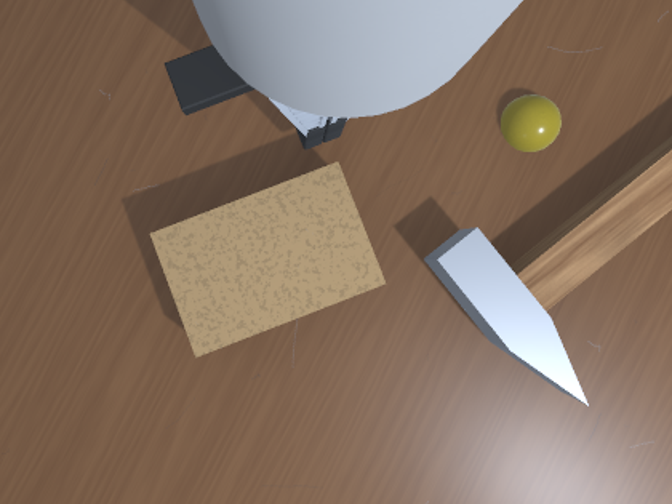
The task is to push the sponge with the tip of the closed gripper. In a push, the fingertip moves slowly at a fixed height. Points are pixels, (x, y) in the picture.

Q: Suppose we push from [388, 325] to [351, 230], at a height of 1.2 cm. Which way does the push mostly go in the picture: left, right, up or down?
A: up

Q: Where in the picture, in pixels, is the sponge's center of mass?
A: [269, 258]

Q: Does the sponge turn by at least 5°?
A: Yes
